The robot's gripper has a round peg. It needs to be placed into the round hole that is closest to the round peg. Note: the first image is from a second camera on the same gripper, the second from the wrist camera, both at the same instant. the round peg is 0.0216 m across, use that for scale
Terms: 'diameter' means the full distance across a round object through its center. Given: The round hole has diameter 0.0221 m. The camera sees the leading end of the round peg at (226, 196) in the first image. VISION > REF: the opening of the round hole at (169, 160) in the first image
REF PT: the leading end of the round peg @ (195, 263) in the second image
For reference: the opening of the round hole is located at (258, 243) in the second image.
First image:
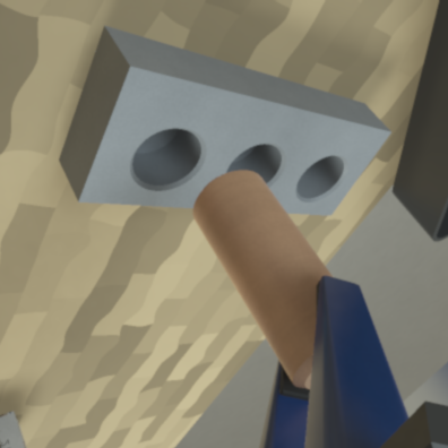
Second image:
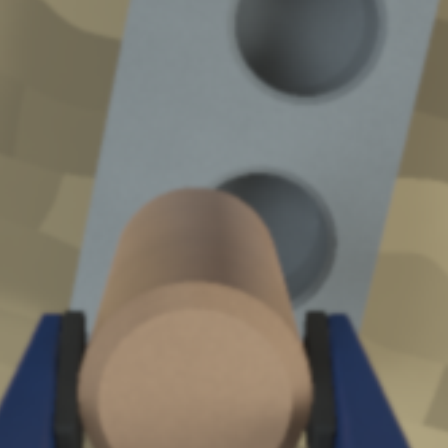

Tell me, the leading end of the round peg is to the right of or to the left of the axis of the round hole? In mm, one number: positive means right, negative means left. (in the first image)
8.4
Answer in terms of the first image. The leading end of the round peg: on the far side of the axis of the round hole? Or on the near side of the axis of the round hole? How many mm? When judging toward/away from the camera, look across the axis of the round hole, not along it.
6.4 mm to the near side
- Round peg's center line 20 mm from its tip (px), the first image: (260, 248)
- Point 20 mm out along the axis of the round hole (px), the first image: (196, 205)
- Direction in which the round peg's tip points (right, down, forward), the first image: [-0.51, -0.73, 0.45]
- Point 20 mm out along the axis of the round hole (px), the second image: (266, 271)
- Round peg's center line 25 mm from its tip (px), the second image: (195, 311)
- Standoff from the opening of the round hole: 28.1 mm
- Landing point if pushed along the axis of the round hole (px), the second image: (193, 225)
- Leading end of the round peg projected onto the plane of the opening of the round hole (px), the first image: (185, 133)
